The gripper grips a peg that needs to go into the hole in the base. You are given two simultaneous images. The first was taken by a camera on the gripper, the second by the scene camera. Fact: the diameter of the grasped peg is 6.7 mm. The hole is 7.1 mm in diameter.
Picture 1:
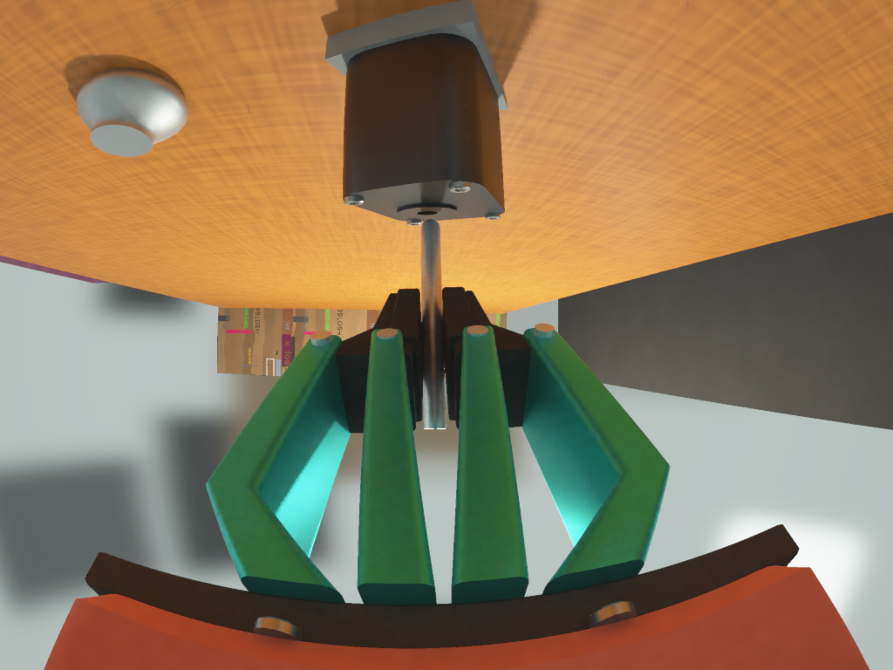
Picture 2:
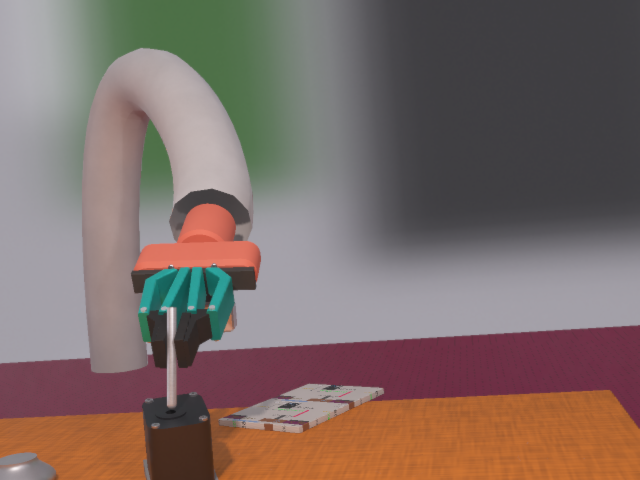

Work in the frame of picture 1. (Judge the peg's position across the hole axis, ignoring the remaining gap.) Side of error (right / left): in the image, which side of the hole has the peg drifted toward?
Right
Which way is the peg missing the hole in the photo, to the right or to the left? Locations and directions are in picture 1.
It's missing it to the right.
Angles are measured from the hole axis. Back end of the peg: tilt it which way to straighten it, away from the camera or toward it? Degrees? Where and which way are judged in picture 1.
Away from the camera, 21.8°
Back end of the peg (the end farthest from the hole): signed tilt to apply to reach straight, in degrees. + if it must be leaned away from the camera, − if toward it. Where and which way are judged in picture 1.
21.8°
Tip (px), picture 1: (430, 220)
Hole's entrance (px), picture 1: (427, 213)
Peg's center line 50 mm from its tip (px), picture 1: (433, 365)
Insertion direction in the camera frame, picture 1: [-0.03, -0.99, -0.12]
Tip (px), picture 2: (171, 409)
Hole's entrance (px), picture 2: (170, 412)
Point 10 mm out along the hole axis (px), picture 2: (169, 398)
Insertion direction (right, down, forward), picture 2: [0.04, 0.98, 0.19]
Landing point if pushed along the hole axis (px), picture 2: (172, 412)
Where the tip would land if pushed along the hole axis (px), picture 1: (430, 213)
